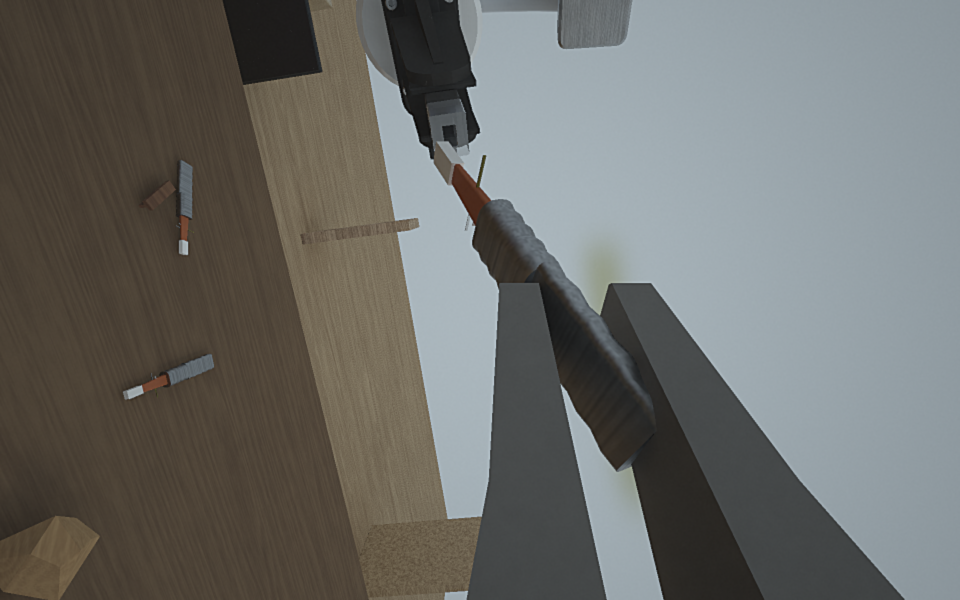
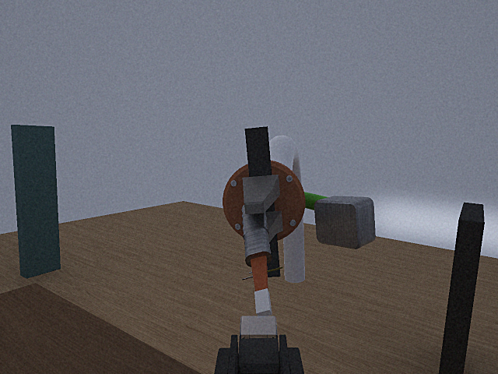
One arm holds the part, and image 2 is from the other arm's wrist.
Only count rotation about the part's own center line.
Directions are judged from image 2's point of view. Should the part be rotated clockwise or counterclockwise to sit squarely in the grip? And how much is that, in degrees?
12.8° clockwise
